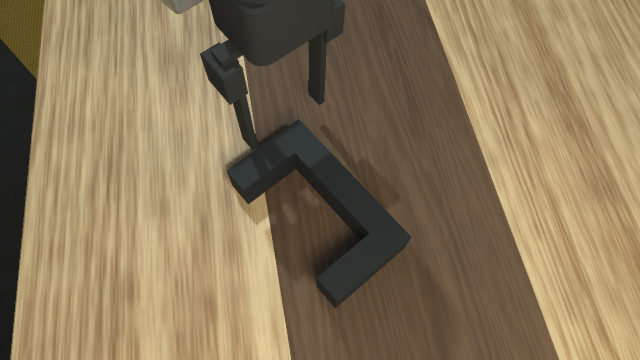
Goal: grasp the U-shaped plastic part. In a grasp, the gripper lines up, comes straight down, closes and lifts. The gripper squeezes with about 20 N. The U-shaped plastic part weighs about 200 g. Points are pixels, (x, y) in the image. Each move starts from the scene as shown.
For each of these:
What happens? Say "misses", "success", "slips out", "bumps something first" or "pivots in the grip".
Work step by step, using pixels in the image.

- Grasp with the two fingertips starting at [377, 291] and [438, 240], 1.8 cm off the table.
Way in: clear.
Between the pads: nothing. They close 0.5 cm to the side of it.
Answer: misses

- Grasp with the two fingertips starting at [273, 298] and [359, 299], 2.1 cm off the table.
Way in: clear.
The fingers overlap it by 1.4 cm from their tips.
They meet a corner or a slope.
That's too steep for friction to hold.
Answer: slips out

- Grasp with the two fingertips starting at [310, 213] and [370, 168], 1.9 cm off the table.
Way in: clear.
The fingers overlap it by 1.6 cm from their tips.
Width at the pads: 2.4 cm
Once gripped, the pads press on it head-on.
Weight: about 200 g
Center of mass: [325, 202], 1.7 cm horizontally from the middle of where it's gripped
The pads can hold that.
Answer: success

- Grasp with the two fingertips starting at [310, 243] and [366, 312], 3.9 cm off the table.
Way in: clear.
Between the pads: nothing. They close 0.4 cm short of it.
Answer: misses

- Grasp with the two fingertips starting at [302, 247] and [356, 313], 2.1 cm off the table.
Way in: clear.
The fingers overlap it by 1.4 cm from their tips.
Width at the pads: 2.4 cm
Once gripped, the pads press on it head-on.
Weight: about 200 g
Center of mass: [325, 202], 7.8 cm horizontally from the middle of where it's gripped
The pads can hold that.
Answer: success

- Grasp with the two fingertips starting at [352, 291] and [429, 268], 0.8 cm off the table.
Way in: a finger hits the U-shaped plastic part at [355, 286].
Answer: bumps something first

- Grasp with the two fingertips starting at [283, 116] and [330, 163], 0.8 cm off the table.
Way in: a finger hits the U-shaped plastic part at [330, 152].
Answer: bumps something first
